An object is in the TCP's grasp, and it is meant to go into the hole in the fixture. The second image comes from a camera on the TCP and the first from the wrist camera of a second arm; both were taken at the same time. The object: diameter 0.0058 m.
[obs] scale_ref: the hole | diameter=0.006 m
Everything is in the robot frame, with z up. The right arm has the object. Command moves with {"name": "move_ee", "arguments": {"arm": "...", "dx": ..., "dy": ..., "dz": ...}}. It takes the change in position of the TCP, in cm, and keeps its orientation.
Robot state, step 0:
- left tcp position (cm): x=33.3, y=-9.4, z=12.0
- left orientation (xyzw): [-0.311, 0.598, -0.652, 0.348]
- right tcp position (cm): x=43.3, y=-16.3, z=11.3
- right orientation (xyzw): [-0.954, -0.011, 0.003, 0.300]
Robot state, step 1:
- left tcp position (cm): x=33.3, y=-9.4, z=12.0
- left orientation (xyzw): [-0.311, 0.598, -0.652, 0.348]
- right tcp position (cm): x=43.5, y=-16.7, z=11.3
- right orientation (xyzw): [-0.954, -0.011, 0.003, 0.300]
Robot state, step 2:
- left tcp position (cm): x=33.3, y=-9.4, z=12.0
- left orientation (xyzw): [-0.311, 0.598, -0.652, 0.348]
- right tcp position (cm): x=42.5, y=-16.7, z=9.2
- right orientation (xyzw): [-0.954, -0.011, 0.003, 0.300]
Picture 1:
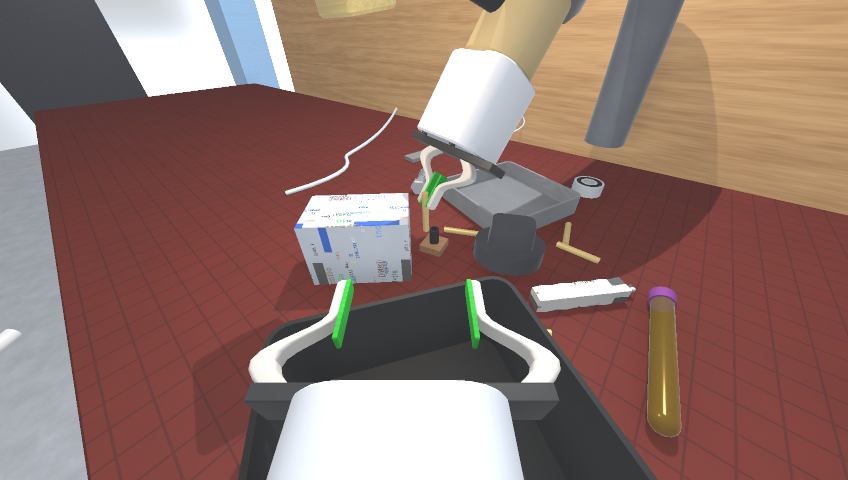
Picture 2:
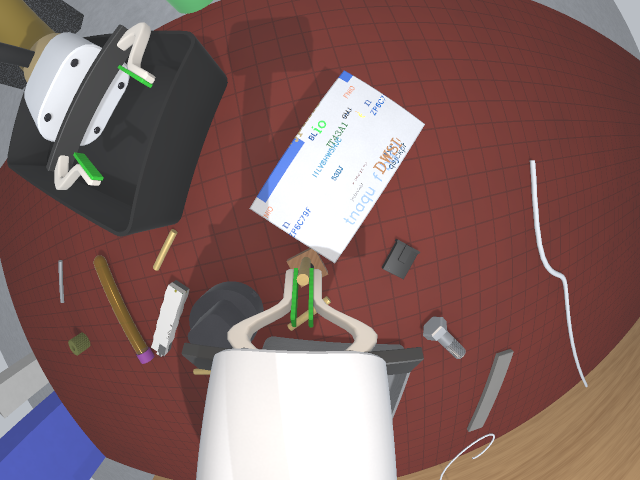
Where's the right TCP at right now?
x=42.5, y=-16.7, z=9.2
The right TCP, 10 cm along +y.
{"name": "move_ee", "arguments": {"arm": "right", "dx": 0.0, "dy": 10.0, "dz": 0.0}}
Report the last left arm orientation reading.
[-0.311, 0.598, -0.652, 0.348]
